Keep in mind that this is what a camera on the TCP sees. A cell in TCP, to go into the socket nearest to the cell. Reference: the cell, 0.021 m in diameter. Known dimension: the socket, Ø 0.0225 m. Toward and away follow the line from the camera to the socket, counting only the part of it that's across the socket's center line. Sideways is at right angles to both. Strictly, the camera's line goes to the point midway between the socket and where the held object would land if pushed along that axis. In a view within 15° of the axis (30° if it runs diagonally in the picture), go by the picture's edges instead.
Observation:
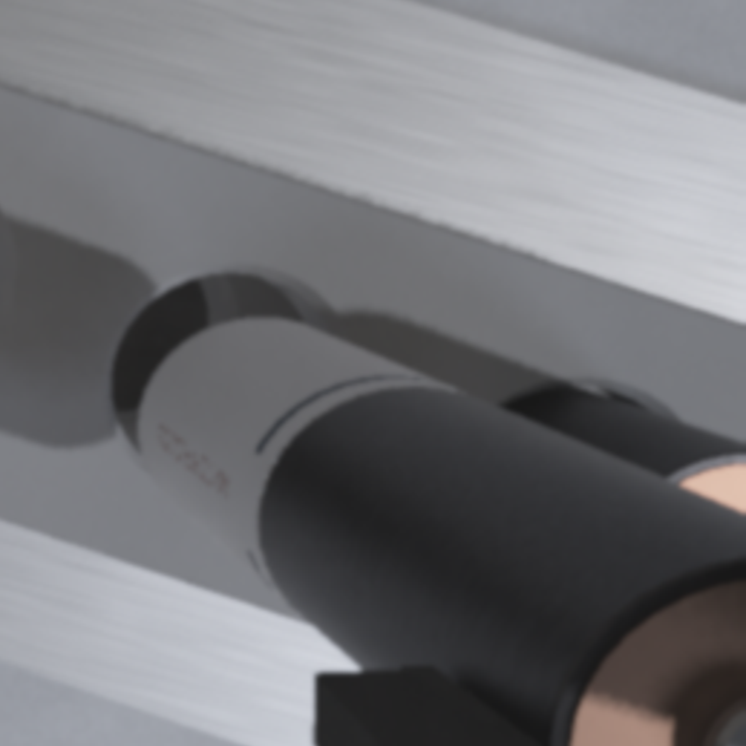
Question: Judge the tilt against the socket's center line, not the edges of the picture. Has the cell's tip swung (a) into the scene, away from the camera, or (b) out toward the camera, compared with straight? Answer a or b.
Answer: a

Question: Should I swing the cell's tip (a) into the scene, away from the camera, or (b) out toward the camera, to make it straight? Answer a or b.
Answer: b

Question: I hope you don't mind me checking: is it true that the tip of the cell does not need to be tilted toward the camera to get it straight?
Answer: No

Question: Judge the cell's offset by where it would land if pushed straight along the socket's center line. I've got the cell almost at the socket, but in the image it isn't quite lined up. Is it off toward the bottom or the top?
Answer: bottom

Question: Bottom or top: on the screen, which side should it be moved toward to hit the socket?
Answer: top

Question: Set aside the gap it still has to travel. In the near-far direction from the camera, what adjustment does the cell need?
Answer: Move it farther from the camera.

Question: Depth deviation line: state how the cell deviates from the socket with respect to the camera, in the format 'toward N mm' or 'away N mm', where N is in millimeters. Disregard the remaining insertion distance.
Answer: toward 1.5 mm
